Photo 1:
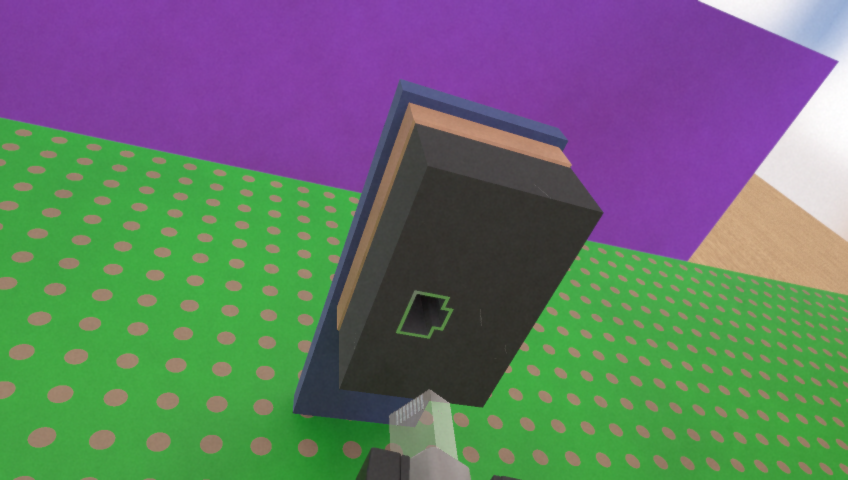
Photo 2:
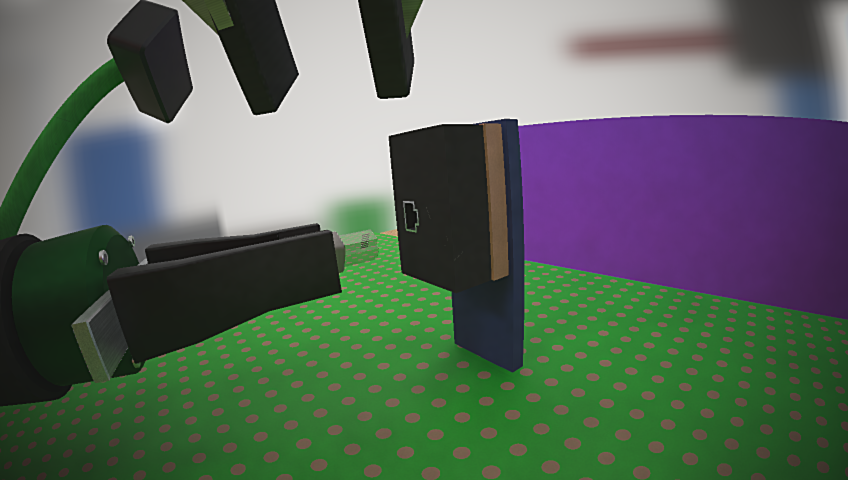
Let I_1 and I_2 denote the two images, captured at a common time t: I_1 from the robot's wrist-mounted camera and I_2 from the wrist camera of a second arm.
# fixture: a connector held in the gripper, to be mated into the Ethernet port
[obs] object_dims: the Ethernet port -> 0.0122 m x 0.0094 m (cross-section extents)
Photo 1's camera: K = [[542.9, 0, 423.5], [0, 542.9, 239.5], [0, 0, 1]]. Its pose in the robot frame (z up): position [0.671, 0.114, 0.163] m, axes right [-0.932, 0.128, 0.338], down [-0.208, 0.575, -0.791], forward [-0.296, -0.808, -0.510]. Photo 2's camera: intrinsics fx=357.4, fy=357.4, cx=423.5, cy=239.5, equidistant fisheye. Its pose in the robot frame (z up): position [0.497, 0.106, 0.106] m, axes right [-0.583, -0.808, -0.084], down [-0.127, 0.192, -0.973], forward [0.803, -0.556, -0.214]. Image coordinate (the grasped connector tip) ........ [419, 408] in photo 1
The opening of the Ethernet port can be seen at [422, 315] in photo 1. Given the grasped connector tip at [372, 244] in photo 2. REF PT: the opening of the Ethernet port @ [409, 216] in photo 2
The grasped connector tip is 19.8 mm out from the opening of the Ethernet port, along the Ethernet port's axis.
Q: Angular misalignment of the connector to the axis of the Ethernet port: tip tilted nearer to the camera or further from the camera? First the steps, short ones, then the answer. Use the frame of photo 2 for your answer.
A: Tip at [372, 244]
10 mm back along its center line: [351, 249]
If it were straight, that would be at [351, 249]
The difference has a component of 0.5 px further from the camera
At about 0.91 px/mm, that's 0.5 / 0.91 = 0.5 mm
Its tail end leans asin(0.5 / 10) = 3° that way, so its tip points nearer to the camera
=> nearer

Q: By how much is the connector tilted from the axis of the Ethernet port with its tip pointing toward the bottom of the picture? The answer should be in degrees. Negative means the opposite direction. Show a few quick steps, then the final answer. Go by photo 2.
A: Tip at [372, 244]
10 mm back along its center line: [351, 249]
If it were straight, that would be at [351, 249]
The difference has a component of 0.2 px toward the top of the picture
At about 2.43 px/mm, that's 0.2 / 2.43 = 0.1 mm
Its tail end leans asin(0.1 / 10) = 1° that way, so its tip points toward the bottom of the picture
=> +1

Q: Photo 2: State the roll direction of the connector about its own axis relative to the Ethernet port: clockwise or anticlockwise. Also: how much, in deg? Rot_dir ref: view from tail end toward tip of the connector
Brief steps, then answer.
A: Across its tip, its midline runs from [371, 255] to [374, 233]
Matched to the Ethernet port, that would run from [374, 257] to [371, 231]
So it's rolled about 29° clockwise
=> clockwise, 29°

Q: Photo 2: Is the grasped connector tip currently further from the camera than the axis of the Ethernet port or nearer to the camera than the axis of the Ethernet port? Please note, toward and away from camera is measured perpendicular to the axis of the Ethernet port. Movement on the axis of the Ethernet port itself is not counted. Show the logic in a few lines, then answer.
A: Photo 2: tip at [372, 244], Ethernet port at [409, 216]
Photo 1: tip at [419, 408], Ethernet port at [422, 315]
Let g be the gap along the axis, d the offset away from photo 2's camera, and s the offset downward in photo 2
s ≈ 8.7 mm
In photo 2 it looks 17.6 mm out along the axis: 0.84 g + 0.54 d - 0.02 s = 17.6
In photo 1 it looks -4.3 mm across the axis (right is positive): -0.96 d - 0.27 s = -4.3
Solving: g = 19.9 mm, d = 2.0 mm
=> further
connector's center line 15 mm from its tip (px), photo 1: [424, 472]
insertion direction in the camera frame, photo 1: [-0.13, -0.58, 0.81]
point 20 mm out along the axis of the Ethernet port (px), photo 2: [370, 224]
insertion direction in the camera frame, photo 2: [0.81, -0.19, 0.56]
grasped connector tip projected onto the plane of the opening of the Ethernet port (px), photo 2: [411, 235]
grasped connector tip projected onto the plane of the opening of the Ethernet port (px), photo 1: [409, 341]
